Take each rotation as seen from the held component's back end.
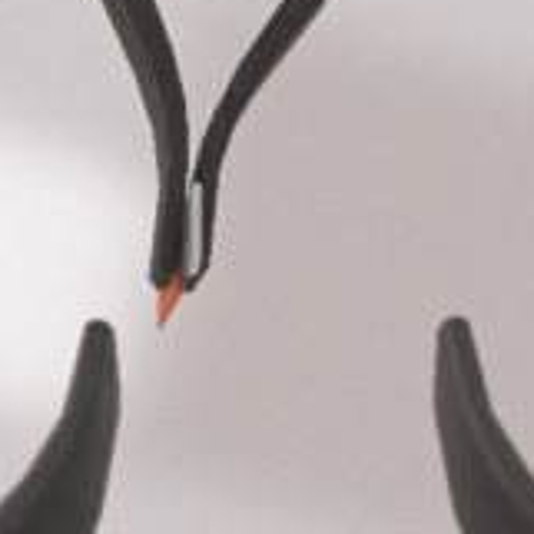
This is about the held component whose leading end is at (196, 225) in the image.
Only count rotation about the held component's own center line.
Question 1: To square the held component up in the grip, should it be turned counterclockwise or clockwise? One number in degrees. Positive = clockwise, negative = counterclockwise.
-5
